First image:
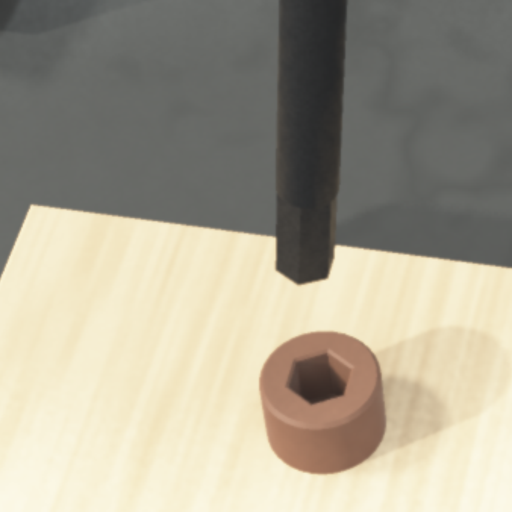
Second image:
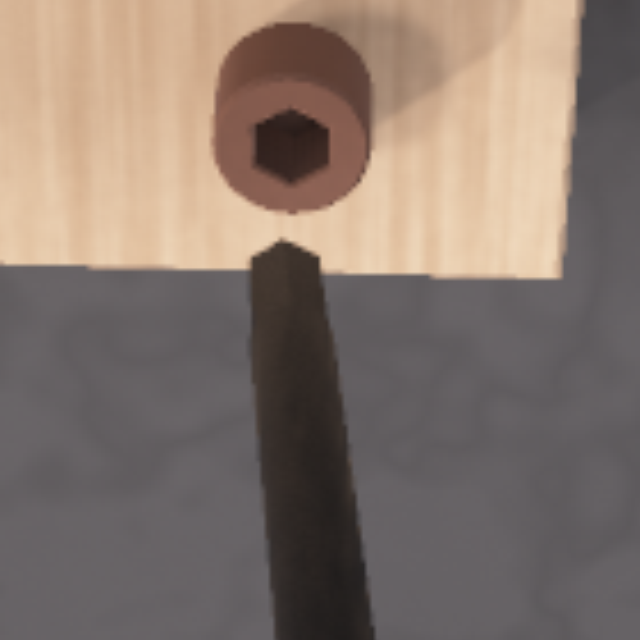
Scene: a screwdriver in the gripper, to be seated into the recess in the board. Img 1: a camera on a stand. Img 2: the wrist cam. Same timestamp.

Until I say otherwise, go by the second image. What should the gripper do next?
Tilt the screwdriver's rear end 4.4° left and 6.5° away from the camera, pivoting on its leading end. Then slide it straight in.
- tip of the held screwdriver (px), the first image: (304, 266)
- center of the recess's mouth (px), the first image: (319, 376)
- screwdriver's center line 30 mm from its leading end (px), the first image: (312, 11)
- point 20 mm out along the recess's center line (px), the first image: (301, 240)
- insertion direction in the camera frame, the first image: [0.01, 0.68, 0.73]
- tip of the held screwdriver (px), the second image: (284, 273)
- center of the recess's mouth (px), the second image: (291, 147)
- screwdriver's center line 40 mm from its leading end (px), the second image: (320, 594)
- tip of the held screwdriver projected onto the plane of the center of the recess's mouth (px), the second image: (291, 147)
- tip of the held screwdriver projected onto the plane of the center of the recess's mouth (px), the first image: (319, 376)
